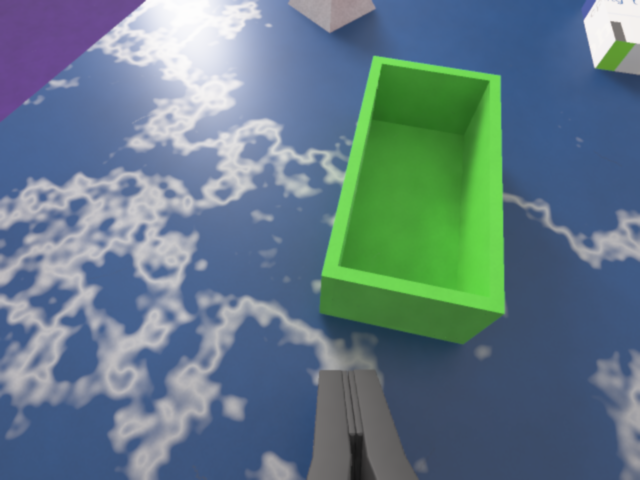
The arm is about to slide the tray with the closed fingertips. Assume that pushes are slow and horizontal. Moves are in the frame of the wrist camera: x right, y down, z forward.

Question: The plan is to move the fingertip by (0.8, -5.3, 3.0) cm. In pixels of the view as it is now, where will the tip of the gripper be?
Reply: (363, 221)

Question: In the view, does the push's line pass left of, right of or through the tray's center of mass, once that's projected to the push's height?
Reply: Left of it

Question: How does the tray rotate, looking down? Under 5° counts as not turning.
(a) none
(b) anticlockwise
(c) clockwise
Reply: c
